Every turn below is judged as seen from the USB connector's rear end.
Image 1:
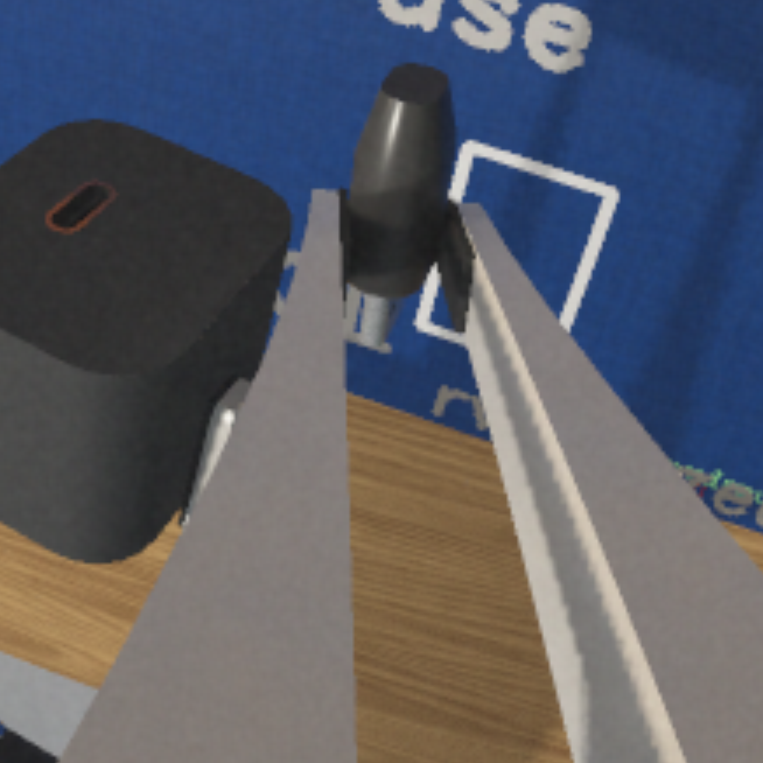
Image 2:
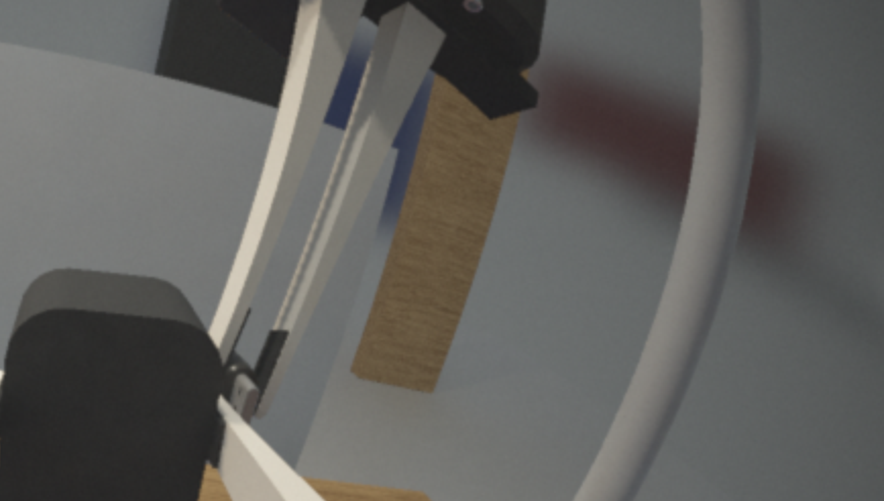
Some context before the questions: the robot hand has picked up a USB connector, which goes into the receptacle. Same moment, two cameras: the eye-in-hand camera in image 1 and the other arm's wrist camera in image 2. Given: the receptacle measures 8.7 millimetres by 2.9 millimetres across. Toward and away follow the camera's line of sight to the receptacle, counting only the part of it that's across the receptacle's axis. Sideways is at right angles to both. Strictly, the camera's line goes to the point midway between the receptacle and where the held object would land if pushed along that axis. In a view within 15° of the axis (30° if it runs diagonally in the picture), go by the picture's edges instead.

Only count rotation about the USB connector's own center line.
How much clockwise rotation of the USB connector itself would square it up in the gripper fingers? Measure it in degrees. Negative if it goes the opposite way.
-18
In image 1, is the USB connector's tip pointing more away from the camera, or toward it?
Away
